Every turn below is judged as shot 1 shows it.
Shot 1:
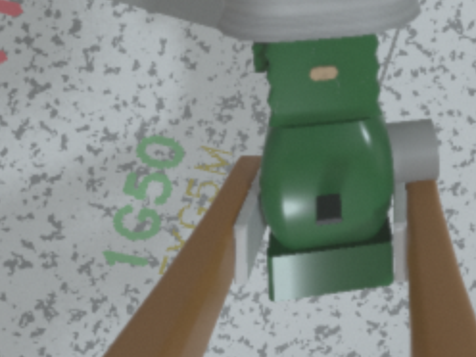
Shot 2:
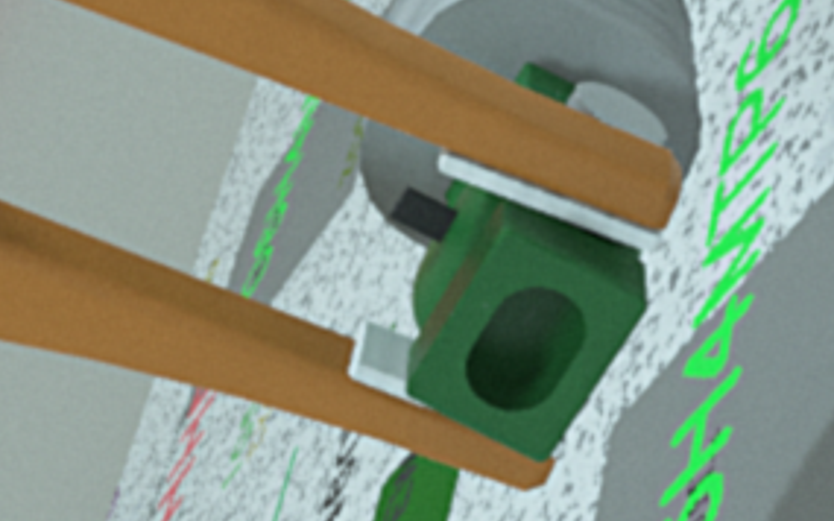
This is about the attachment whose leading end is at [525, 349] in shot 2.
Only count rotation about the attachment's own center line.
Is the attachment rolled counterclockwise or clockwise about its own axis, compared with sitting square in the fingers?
counterclockwise
